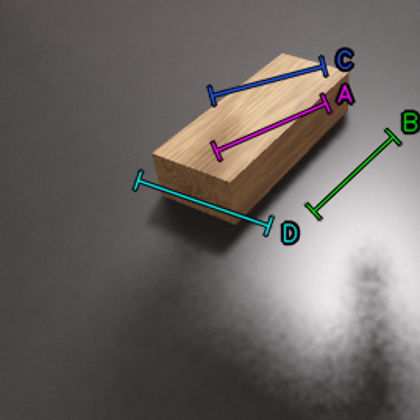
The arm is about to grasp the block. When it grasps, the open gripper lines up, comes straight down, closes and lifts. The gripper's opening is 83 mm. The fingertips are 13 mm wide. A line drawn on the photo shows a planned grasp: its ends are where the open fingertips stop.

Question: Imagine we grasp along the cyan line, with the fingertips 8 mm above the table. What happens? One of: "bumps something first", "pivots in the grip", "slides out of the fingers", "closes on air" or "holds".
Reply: holds
